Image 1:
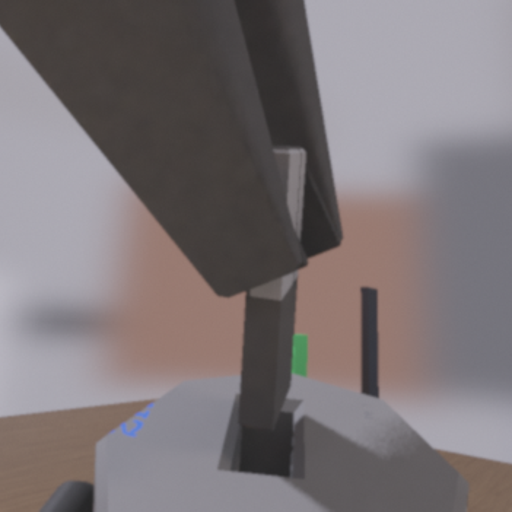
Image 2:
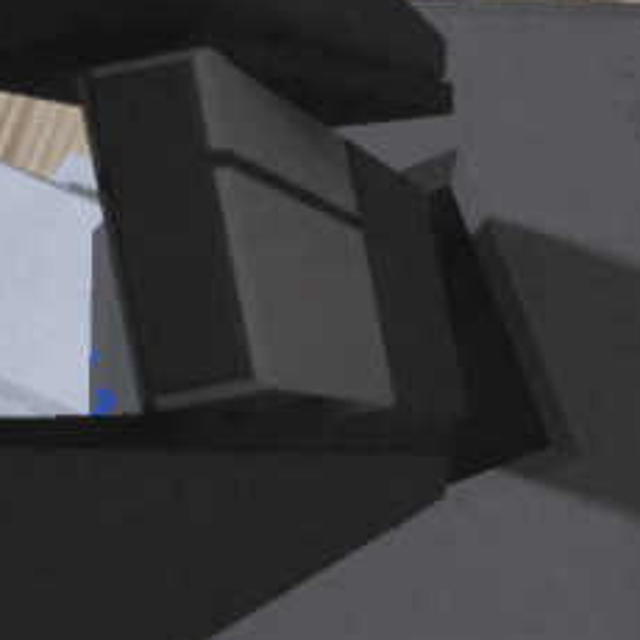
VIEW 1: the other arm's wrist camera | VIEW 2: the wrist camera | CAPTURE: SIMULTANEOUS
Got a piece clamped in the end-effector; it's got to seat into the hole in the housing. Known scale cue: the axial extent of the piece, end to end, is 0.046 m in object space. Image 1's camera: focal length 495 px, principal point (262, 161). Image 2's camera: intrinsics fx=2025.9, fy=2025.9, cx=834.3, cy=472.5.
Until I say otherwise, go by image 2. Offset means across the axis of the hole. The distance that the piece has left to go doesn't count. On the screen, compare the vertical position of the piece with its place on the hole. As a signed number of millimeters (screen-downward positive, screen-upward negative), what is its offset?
-1.6 mm
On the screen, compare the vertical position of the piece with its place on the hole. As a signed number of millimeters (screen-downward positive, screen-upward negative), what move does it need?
+1.6 mm
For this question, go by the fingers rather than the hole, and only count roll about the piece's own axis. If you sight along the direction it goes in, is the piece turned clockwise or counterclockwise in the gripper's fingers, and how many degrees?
Counterclockwise, 11 degrees
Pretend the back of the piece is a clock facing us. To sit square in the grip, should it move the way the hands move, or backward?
It should move the way the hands move, 11°.
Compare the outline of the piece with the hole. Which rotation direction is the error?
Clockwise
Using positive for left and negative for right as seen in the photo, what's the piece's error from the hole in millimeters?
+0.8 mm
